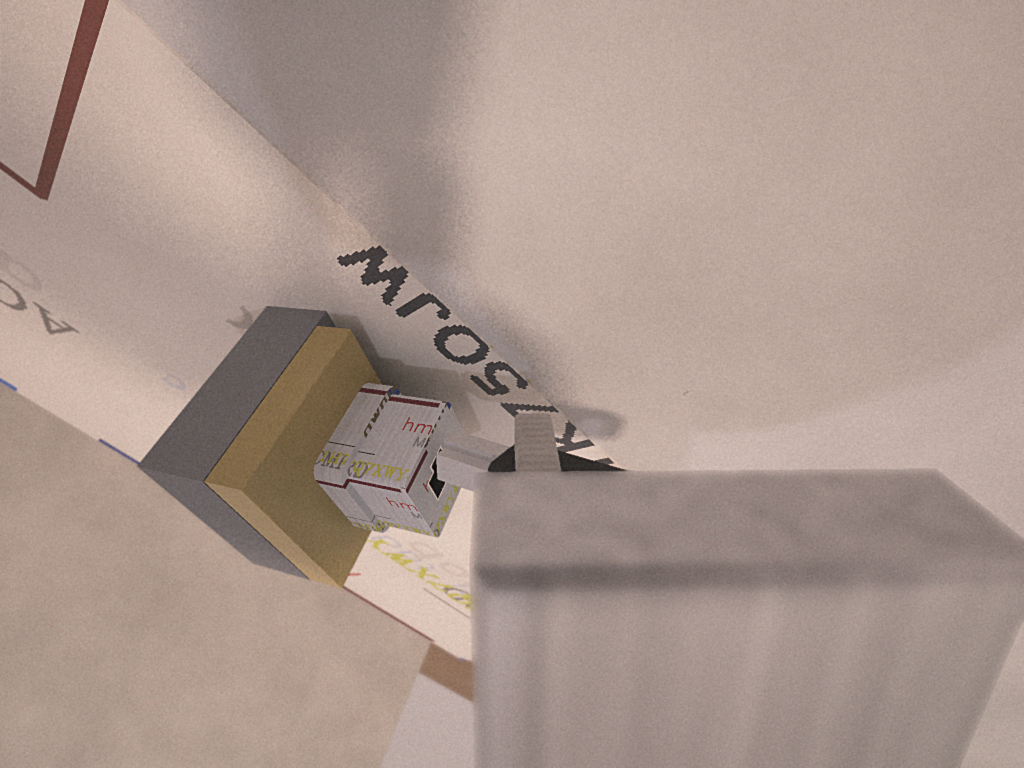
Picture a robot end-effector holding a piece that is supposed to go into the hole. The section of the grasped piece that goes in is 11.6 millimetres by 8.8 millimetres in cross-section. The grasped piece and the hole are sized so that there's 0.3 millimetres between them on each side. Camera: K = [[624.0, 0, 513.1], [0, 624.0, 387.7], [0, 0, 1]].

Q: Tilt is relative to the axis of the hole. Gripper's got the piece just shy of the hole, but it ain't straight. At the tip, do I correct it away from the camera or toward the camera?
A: Toward

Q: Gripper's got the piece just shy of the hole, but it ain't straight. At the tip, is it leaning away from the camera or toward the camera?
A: Away

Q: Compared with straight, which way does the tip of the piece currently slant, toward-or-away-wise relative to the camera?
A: Away from the camera

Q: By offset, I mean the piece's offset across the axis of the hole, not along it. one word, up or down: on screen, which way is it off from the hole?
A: up

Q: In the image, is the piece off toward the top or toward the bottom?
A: Top

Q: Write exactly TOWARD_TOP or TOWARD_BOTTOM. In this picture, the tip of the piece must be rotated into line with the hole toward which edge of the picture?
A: TOWARD_BOTTOM

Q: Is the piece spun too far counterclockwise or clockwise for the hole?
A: Clockwise

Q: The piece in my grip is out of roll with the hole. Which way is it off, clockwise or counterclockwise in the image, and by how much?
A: Clockwise, by 28°.

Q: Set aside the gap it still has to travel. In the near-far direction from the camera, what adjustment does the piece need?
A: Move it farther from the camera.
